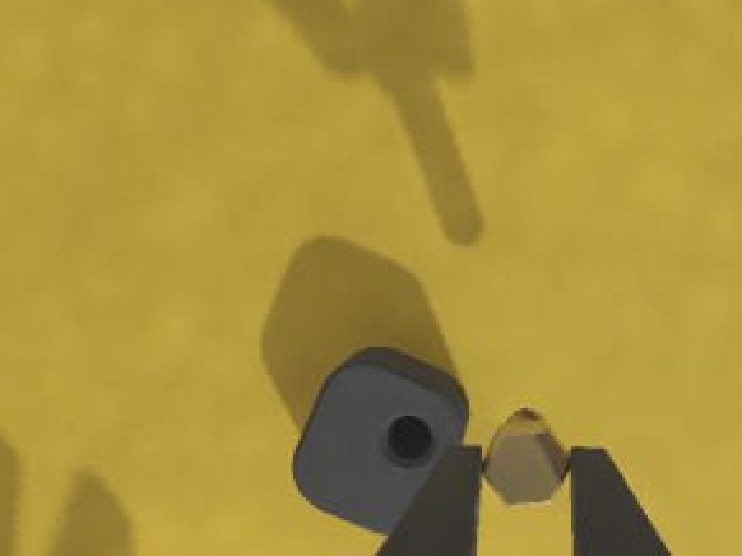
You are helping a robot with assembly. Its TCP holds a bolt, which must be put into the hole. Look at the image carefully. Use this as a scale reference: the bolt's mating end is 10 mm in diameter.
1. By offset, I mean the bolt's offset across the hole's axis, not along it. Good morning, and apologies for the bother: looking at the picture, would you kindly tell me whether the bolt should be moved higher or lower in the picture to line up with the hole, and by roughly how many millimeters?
Lower, by 5 mm

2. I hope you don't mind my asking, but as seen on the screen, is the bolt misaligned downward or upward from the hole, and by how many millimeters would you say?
Upward, 5 mm

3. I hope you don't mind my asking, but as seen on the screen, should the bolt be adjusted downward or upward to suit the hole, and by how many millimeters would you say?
Downward, 5 mm

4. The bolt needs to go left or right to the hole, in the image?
Left

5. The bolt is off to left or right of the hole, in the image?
Right

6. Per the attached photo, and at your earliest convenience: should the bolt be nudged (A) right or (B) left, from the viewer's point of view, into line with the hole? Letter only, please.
B
